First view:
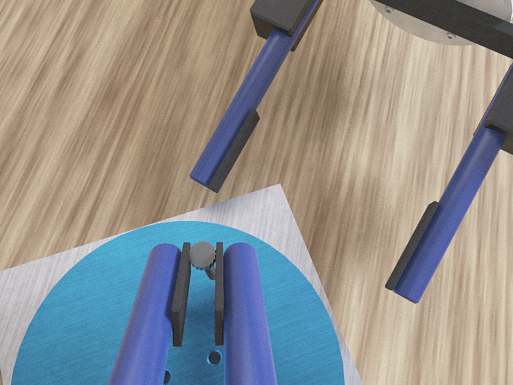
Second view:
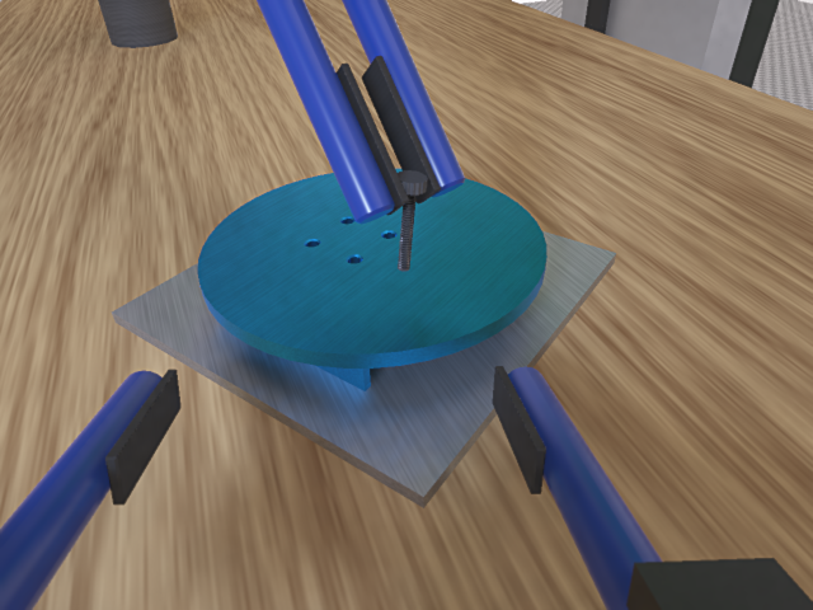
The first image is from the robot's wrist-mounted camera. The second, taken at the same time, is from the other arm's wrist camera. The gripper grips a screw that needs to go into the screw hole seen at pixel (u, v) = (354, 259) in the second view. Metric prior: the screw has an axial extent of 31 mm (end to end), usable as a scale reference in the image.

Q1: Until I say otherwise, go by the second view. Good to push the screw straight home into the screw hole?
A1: Not yet. Tilt the screw's rear end 6.1° left, pivoting on its tip. Move the screw 16.5 mm left and 25.9 mm away from the camera. Then push it straight in.
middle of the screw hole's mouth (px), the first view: [214, 357]
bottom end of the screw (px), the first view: [213, 275]
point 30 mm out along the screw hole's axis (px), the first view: [213, 353]
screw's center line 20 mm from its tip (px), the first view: [206, 262]
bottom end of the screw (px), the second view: [403, 268]
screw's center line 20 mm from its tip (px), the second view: [408, 211]
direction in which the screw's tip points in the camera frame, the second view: [-0.08, 0.82, 0.57]
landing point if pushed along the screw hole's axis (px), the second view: [404, 298]
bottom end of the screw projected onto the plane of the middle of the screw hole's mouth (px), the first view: [213, 281]
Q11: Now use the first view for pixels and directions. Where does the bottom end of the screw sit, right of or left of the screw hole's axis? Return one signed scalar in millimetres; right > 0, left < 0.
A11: -1.3
